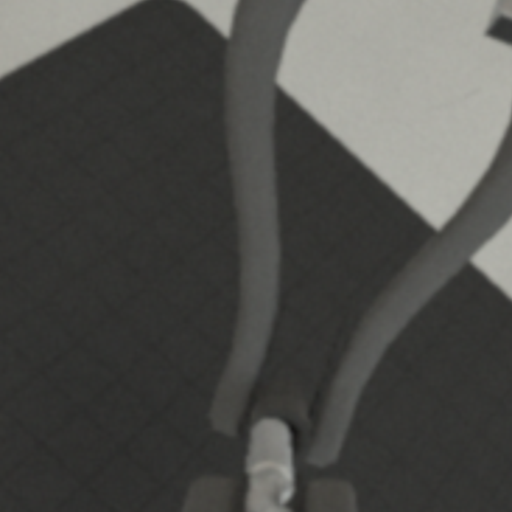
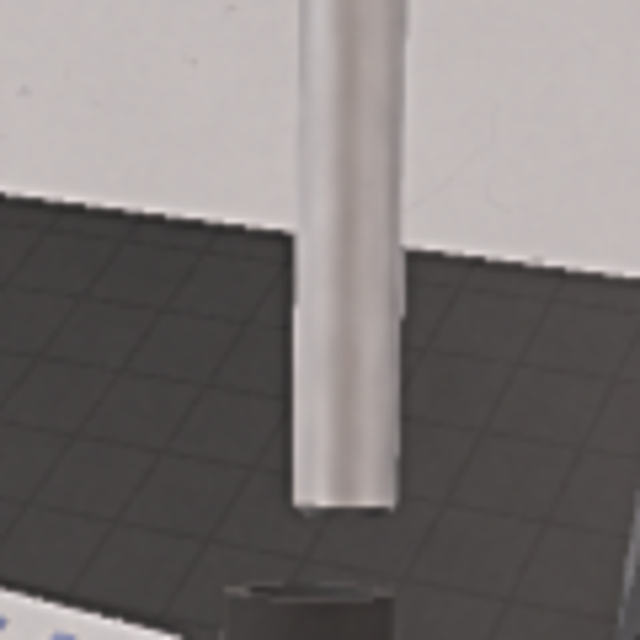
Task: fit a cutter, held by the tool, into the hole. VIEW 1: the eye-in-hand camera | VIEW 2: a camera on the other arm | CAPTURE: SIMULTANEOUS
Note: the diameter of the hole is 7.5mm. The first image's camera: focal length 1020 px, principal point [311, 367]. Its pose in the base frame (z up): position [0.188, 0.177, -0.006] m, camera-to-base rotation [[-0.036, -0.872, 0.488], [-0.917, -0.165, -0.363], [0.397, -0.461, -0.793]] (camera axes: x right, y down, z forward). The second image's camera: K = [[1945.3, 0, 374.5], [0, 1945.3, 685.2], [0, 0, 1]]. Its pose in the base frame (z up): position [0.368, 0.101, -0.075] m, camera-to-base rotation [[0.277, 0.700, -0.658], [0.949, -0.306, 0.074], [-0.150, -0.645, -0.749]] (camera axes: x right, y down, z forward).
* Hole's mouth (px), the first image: [280, 440]
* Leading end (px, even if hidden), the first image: [270, 437]
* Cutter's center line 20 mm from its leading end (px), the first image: [269, 459]
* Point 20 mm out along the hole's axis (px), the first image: [280, 462]
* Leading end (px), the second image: [344, 514]
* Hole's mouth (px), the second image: [310, 591]
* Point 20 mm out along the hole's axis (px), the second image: [314, 300]
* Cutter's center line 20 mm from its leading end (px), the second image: [349, 217]
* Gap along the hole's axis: 6 mm
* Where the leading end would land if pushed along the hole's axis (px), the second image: [343, 593]
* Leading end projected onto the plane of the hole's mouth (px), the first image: [270, 431]
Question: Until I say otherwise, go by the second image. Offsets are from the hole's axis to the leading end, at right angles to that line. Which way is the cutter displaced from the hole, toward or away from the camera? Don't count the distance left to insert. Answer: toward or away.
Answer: toward
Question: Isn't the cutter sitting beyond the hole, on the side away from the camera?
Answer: No
